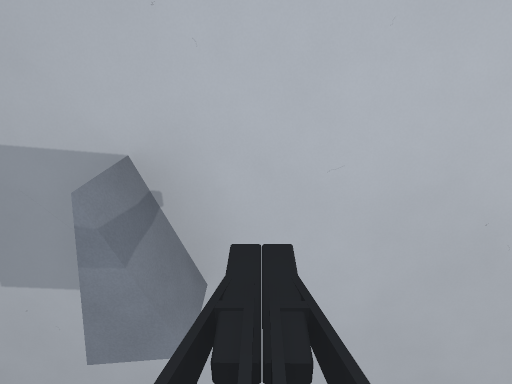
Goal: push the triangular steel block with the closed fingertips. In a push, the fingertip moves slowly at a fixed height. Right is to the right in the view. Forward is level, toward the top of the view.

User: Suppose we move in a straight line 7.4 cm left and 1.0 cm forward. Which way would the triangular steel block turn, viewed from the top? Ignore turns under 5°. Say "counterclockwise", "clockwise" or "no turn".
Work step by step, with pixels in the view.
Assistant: The push goes from (261, 252) to (34, 225).
In the view, it goes mostly left.
The center of mass is at (140, 277). Projected to the push's height, it's at (126, 302).
The push's line passes above the center of mass.
Pushing left, above the center of mass, turns it counterclockwise.
Answer: counterclockwise

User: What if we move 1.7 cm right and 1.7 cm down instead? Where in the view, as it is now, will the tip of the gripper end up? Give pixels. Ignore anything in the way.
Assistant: (304, 228)

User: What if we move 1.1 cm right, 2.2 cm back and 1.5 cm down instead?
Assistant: (288, 278)

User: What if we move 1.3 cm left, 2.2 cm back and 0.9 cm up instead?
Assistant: (223, 322)

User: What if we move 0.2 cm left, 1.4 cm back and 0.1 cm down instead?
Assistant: (255, 284)
